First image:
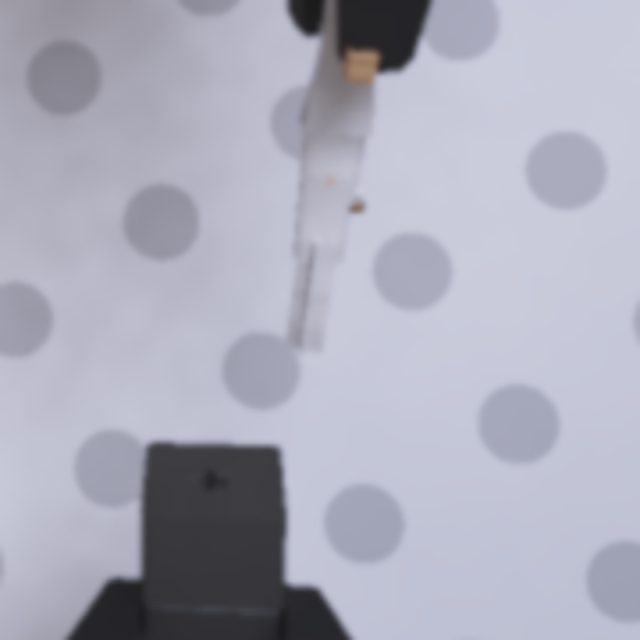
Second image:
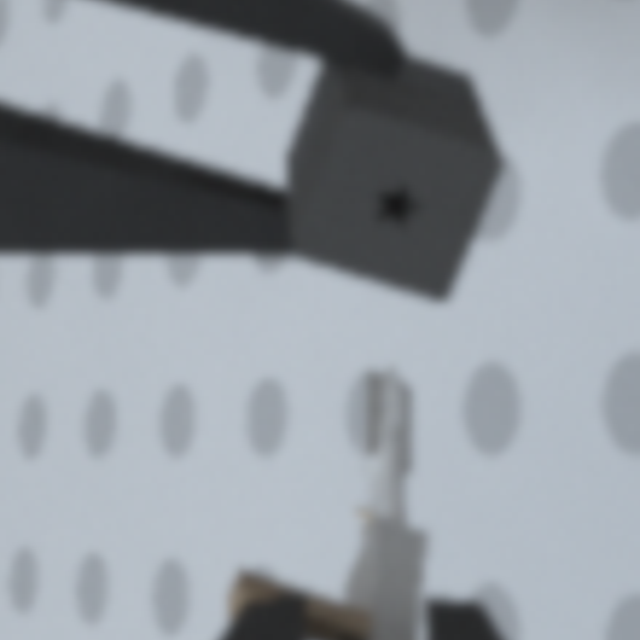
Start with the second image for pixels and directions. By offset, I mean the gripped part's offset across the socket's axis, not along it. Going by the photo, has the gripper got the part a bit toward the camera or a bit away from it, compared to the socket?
A bit away from the camera, 9 mm.
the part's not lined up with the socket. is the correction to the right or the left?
to the right
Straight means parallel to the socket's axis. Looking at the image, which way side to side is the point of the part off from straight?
Right
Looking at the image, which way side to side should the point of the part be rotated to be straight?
Left
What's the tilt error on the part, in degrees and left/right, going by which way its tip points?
5° right
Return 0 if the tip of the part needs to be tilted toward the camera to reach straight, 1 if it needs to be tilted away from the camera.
1
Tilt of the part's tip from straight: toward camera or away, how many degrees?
Toward, 2°
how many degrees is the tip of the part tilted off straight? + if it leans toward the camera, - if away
+2°
